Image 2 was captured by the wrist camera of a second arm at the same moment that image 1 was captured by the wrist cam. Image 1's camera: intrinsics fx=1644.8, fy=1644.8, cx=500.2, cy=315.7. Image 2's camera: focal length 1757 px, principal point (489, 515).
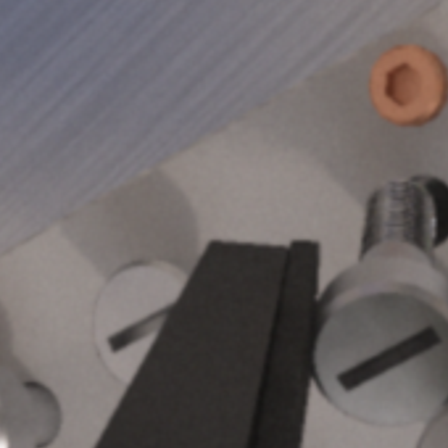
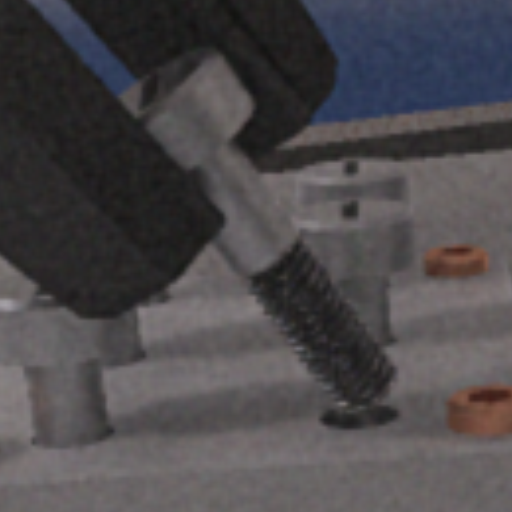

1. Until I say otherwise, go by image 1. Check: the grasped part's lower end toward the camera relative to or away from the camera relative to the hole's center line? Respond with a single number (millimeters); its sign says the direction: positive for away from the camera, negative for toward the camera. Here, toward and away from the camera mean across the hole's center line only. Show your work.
Image 1: tip at (400, 209), hole at (424, 212)
Image 2: tip at (369, 392), hole at (359, 416)
Let g be the gap along the axis, d the offset away from image 1's camera, and s the offset downward in image 1
s ≈ -0.2 mm
In image 1 it looks 2.0 mm out along the axis: 0.39 g + 0.92 d = 2.0
In image 2 it looks 1.8 mm out along the axis: 0.96 g + 0.26 d + 0.14 s = 1.8
Solving: g = 1.5 mm, d = 1.5 mm
=> 1.5
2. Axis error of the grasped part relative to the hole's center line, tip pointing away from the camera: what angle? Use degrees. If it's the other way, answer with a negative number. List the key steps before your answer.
Tip at (400, 209)
20 mm back along its center line: (392, 307)
If it were straight, that would be at (289, 207)
The difference has a component of 87.1 px toward the camera
At about 12.17 px/mm, that's 87.1 / 12.17 = 7.2 mm
Its back end leans asin(7.2 / 20) = 21° that way, so its tip points away from the camera
=> 21
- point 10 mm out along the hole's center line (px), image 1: (375, 211)
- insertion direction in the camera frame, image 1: [0.35, -0.05, 0.93]
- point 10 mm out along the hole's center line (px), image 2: (349, 291)
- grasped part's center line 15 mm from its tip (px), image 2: (259, 242)
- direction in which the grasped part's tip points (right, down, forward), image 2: [0.51, 0.71, 0.48]
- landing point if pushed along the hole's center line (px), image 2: (370, 410)
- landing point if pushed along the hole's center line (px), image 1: (407, 209)
